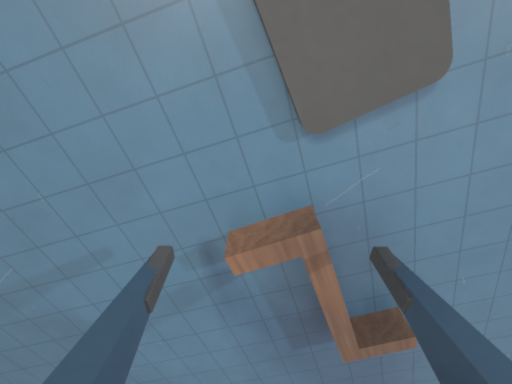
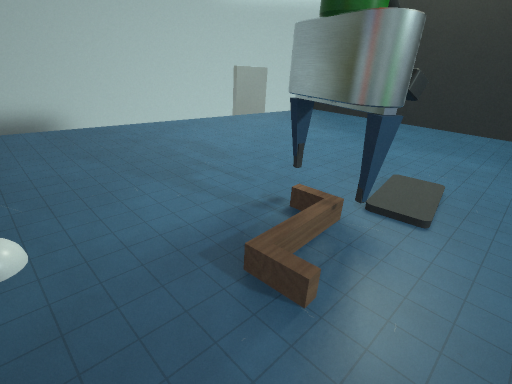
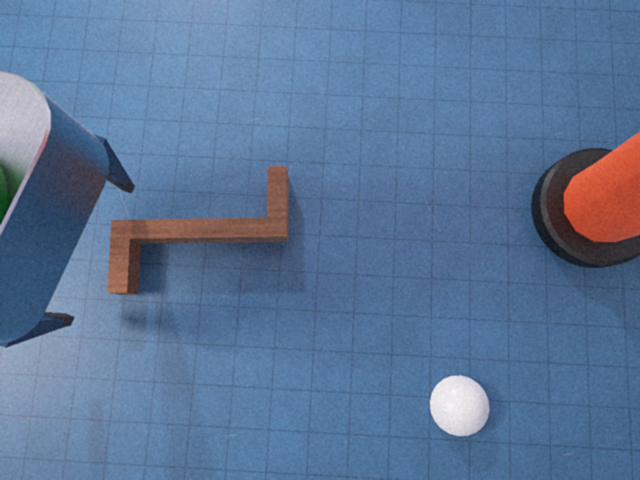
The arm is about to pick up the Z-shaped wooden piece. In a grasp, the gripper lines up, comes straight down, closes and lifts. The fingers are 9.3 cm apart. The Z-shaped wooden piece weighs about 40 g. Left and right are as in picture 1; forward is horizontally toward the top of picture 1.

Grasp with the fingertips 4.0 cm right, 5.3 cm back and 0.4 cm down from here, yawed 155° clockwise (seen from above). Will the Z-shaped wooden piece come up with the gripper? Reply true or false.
false
